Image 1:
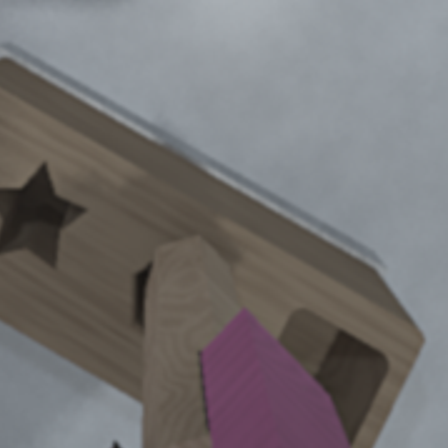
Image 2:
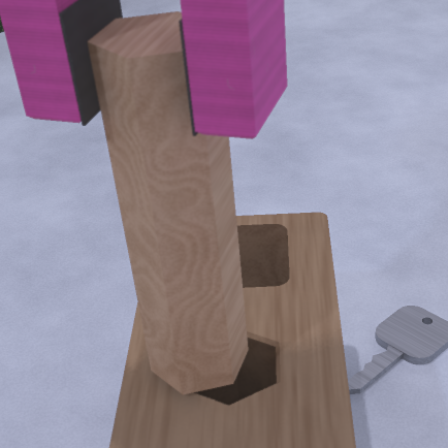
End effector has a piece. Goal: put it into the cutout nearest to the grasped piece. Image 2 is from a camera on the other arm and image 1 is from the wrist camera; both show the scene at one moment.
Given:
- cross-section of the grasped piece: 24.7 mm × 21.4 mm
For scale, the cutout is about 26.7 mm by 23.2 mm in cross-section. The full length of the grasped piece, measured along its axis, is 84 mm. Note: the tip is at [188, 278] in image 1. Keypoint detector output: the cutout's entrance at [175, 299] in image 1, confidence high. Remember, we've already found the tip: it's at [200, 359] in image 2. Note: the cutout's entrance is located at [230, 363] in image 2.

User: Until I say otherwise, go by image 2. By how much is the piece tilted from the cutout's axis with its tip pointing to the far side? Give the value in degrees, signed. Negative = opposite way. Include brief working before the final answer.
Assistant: Tip at [200, 359]
50 mm back along its center line: [176, 188]
If it were straight, that would be at [176, 188]
The difference has a component of 0.0 px to the near side
At about 2.38 px/mm, that's 0.0 / 2.38 = 0.0 mm
Its rear end leans asin(0.0 / 50) = 0° that way
Answer: 0
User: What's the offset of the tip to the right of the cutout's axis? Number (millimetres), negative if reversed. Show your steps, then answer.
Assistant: Tip at [200, 359], cutout at [230, 363]
Gap along the axis ≈ 1.8 mm
Pushed straight in, it lands at [201, 365]
Its miss has a component of 29.1 px left
Scale that way ≈ 3.99 px/mm
Offset = 29.1 / 3.99 = 7.3 mm
Answer: -7.3
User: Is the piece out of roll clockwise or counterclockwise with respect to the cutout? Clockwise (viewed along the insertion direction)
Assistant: Clockwise
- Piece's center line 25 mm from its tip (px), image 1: [192, 323]
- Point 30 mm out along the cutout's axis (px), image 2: [219, 268]
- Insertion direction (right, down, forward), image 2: [0.03, 0.80, 0.60]
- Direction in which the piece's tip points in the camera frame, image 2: [0.03, 0.80, 0.60]
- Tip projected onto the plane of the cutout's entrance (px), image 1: [187, 275]
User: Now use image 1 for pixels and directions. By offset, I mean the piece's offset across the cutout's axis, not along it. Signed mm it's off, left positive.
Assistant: -4.1 mm
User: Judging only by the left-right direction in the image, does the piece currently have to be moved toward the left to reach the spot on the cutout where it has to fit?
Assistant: Yes
